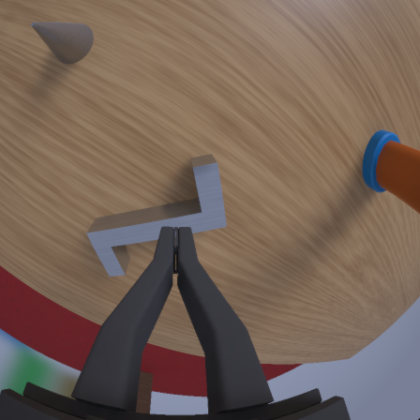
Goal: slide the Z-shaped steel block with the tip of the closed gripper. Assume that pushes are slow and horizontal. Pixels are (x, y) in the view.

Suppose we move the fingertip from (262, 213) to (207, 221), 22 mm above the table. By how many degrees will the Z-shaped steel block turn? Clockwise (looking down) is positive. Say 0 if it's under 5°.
0
